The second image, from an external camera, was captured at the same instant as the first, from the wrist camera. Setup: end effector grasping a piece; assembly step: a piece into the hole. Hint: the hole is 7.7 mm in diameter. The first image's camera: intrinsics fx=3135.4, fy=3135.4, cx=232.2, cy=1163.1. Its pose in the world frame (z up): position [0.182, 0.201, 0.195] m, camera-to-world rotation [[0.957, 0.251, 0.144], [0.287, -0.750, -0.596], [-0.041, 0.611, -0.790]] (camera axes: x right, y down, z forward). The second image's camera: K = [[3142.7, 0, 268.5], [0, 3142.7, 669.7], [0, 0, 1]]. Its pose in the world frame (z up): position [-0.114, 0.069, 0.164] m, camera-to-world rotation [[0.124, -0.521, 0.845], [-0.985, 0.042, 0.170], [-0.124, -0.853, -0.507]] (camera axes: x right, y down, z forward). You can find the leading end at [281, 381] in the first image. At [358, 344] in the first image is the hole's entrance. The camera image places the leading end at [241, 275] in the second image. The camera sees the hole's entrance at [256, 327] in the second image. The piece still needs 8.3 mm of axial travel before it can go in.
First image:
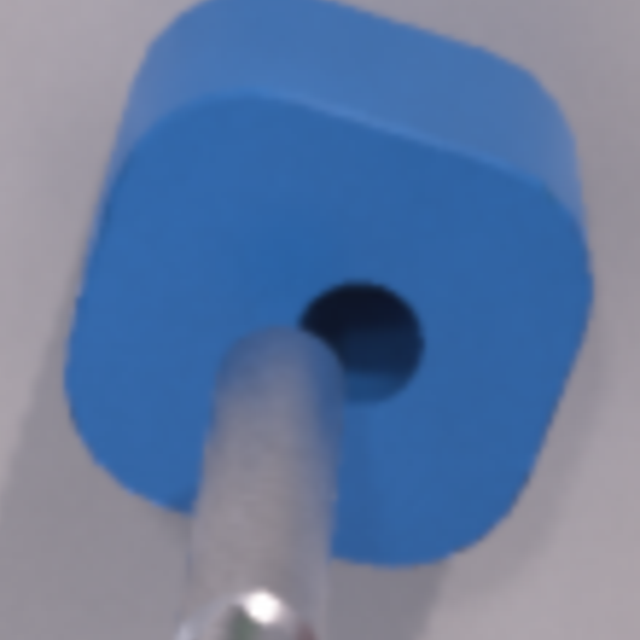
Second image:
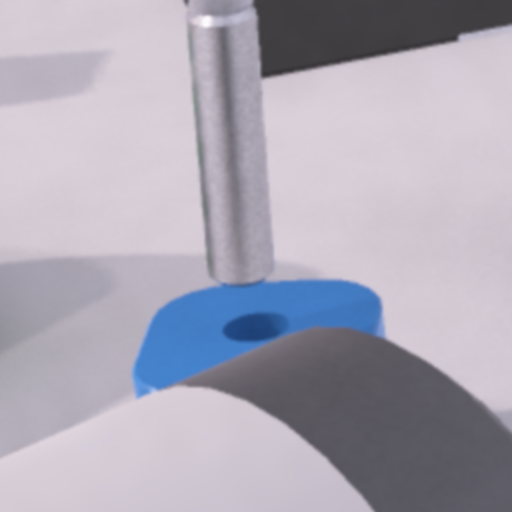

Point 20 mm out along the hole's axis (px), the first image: [355, 494]
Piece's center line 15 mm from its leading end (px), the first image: [265, 511]
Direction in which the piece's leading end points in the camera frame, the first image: [0.07, -0.65, 0.76]
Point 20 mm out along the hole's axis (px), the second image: [233, 159]
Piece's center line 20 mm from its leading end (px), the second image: [228, 103]
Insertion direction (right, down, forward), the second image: [0.12, 0.85, 0.51]
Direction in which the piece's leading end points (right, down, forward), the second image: [0.07, 0.85, 0.53]
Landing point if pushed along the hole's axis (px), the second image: [251, 344]
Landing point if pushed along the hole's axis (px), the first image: [285, 322]
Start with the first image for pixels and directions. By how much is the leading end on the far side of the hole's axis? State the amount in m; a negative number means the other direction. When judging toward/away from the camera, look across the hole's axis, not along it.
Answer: -0.0012
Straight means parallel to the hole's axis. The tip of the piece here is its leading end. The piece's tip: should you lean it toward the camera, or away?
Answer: away
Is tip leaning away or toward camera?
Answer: toward
